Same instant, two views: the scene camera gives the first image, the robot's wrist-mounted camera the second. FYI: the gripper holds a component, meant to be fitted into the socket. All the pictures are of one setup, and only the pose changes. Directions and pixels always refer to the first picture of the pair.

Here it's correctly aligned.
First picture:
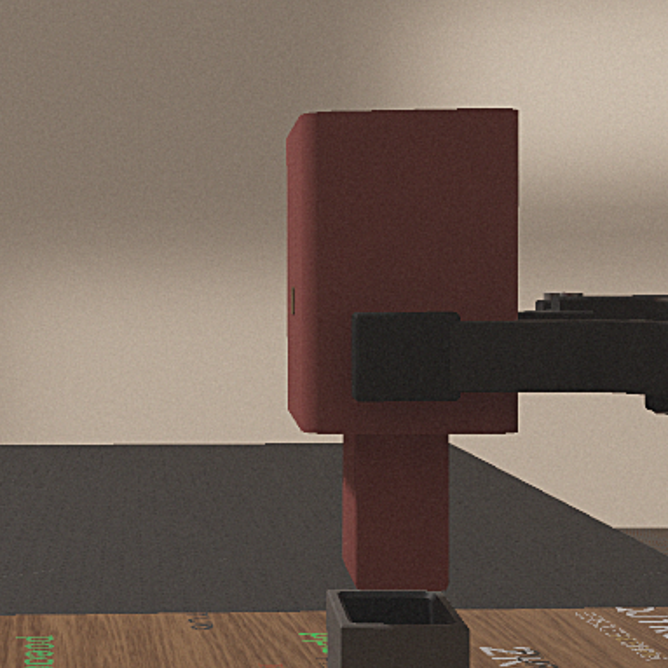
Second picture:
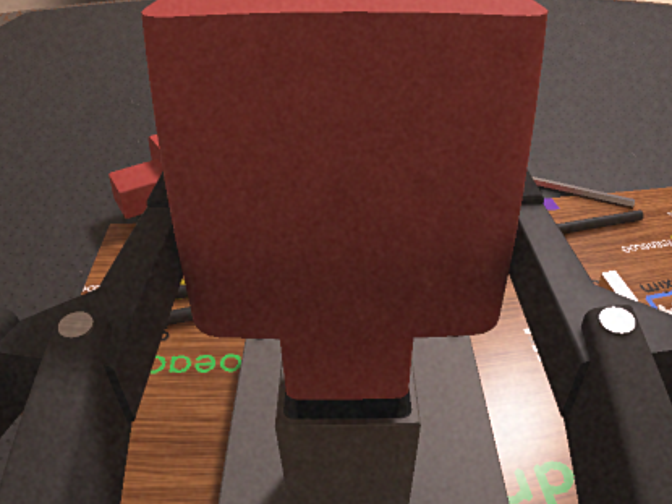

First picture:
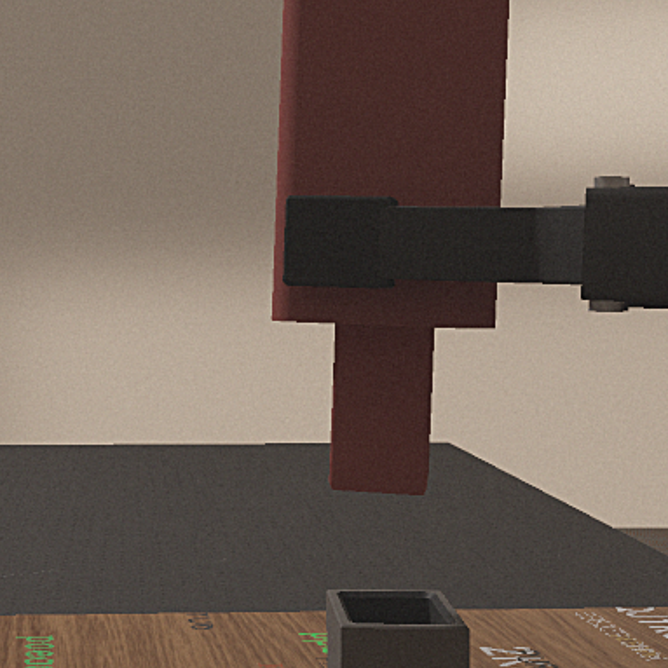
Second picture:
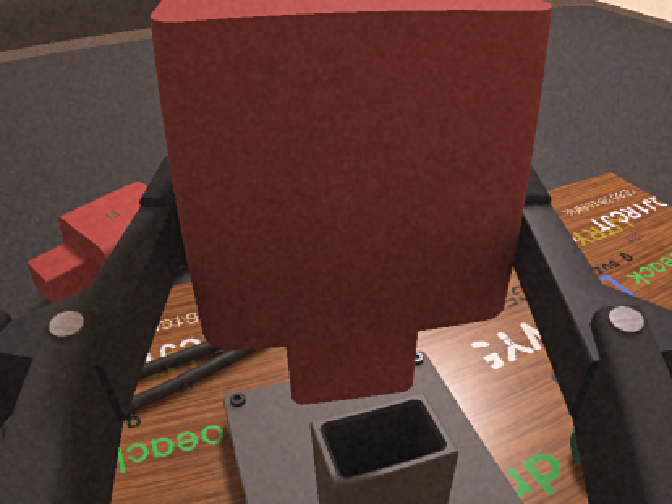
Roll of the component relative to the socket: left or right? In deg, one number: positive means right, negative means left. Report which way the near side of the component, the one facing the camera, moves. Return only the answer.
-9

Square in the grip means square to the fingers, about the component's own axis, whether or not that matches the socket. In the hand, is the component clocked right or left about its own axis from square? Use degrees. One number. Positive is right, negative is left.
8

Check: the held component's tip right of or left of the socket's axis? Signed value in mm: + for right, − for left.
-2.3

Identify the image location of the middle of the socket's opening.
x=393, y=606

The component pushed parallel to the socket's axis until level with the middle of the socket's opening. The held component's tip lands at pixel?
x=380, y=615

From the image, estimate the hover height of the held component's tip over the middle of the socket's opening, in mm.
23.2 mm

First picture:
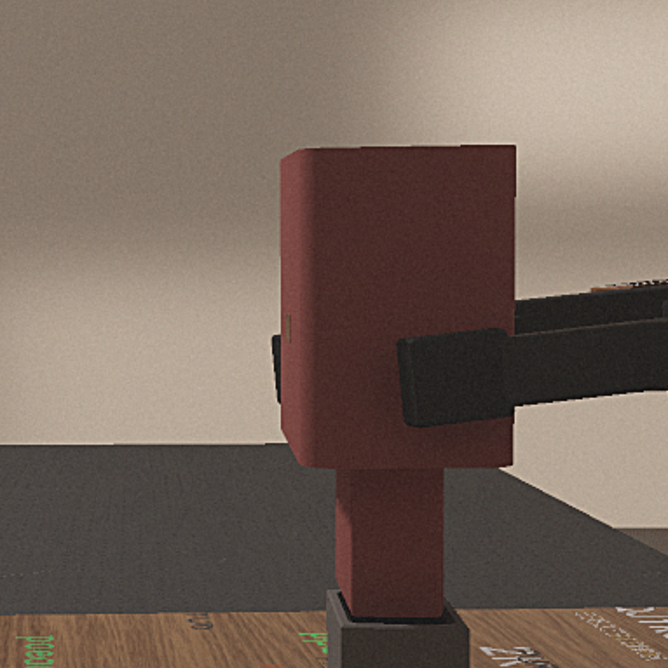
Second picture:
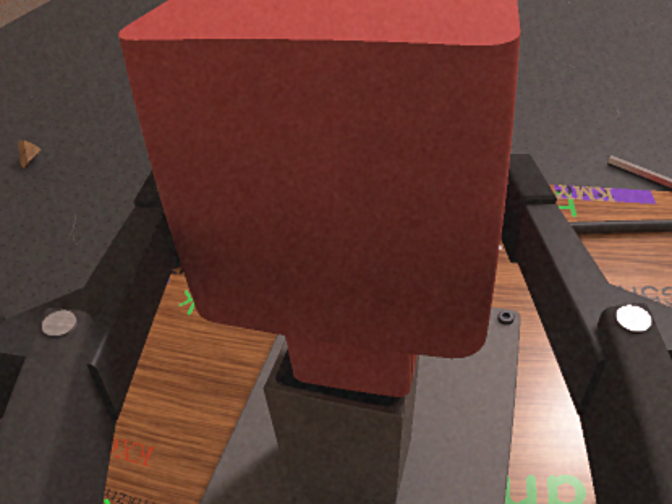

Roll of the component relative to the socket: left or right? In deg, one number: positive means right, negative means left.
1

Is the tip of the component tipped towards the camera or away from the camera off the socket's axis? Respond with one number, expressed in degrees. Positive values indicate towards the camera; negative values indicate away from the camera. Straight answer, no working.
-2

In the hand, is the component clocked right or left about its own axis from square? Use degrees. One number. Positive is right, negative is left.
-14

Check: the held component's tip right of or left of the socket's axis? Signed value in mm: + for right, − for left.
-1.1

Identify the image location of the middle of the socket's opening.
x=393, y=606

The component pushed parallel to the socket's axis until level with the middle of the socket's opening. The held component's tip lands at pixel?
x=387, y=603

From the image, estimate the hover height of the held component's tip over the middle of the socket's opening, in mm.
0.6 mm

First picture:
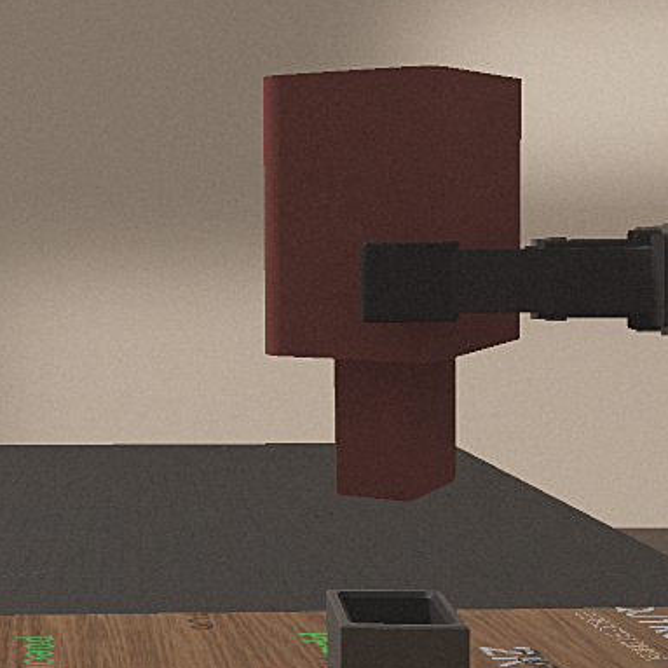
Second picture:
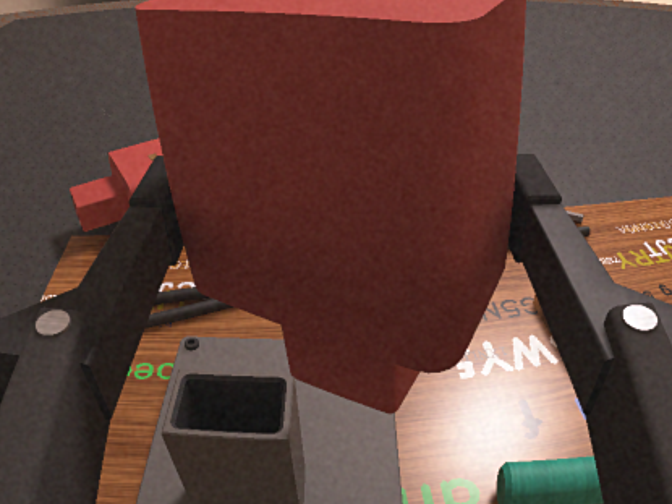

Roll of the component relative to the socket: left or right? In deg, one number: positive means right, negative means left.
-29

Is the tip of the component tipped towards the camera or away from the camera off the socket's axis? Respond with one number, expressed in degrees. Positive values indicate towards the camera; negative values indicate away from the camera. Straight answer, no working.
-3

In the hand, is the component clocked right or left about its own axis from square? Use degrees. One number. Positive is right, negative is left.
-29

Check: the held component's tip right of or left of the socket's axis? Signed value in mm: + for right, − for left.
0.5

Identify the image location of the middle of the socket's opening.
x=393, y=606

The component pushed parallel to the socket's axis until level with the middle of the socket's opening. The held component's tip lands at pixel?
x=396, y=573

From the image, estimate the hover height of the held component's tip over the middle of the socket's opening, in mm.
17.2 mm

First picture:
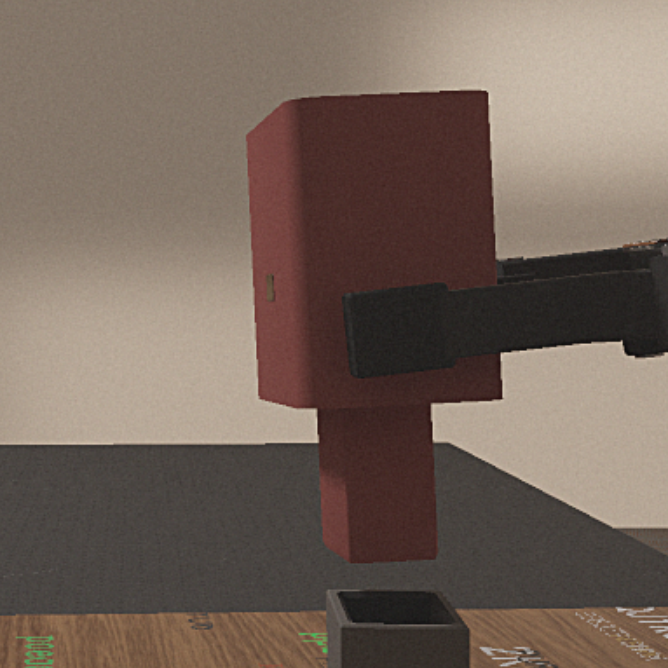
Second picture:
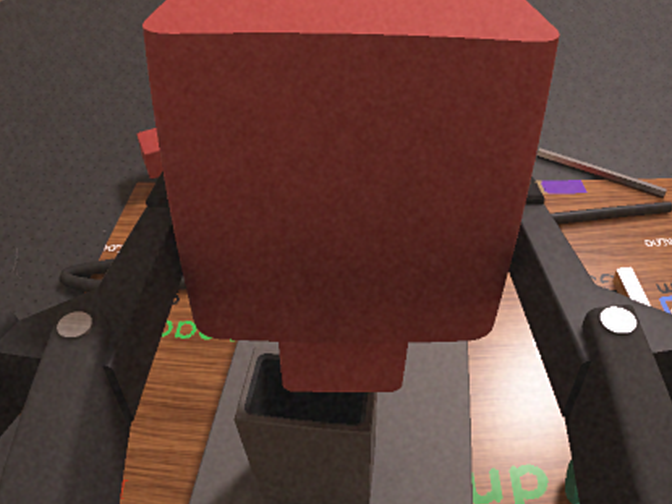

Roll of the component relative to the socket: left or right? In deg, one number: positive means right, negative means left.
7

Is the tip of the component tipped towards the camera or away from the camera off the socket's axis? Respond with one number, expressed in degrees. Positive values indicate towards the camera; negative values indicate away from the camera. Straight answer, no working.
2

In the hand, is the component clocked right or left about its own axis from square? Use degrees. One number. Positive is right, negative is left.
0

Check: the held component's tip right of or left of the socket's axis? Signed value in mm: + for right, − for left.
-2.7

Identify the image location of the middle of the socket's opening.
x=393, y=606

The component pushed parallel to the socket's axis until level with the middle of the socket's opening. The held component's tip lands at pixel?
x=378, y=597

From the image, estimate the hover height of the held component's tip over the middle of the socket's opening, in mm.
8.4 mm
